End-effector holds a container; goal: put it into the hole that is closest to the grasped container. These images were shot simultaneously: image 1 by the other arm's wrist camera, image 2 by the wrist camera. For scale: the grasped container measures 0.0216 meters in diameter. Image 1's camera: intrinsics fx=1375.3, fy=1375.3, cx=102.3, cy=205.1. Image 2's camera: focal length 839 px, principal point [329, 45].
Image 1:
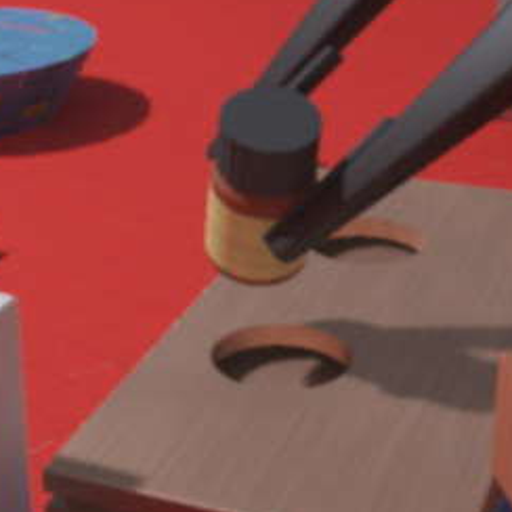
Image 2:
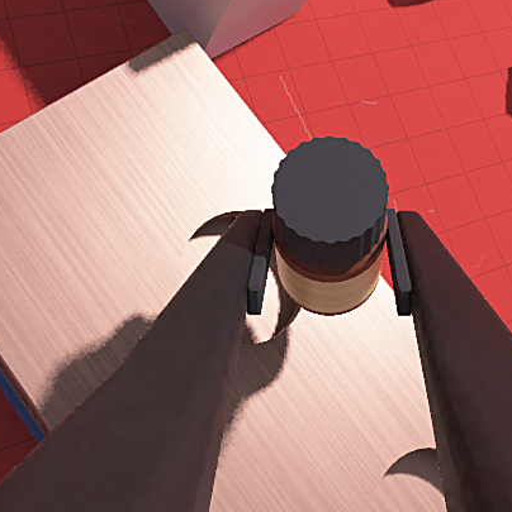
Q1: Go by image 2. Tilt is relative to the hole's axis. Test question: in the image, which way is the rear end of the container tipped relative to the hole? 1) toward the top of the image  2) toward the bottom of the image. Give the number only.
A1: 1
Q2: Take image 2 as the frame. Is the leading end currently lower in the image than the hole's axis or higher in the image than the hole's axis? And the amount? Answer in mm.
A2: Lower, 1 mm
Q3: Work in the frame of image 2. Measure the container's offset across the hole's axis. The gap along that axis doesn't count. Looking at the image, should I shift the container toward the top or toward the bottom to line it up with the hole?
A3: Shift it toward the top of the image.
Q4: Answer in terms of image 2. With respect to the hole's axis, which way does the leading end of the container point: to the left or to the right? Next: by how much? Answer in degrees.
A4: Right, 21 deg
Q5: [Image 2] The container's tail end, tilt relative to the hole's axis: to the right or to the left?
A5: Left
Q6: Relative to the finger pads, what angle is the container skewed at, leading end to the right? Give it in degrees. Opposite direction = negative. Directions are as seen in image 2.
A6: 0
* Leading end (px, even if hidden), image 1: [255, 256]
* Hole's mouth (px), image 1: [280, 355]
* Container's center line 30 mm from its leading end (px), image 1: [266, 151]
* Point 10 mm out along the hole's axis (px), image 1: [281, 312]
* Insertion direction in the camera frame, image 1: [0.04, 0.93, 0.37]
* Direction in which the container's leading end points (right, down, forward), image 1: [0.00, 0.73, 0.69]
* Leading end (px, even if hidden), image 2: [329, 268]
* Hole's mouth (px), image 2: [245, 274]
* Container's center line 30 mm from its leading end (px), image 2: [329, 208]
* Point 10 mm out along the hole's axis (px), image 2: [258, 264]
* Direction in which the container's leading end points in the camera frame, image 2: [0.00, 0.58, 0.81]
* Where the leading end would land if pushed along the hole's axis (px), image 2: [302, 286]
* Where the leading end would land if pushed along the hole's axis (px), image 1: [255, 328]
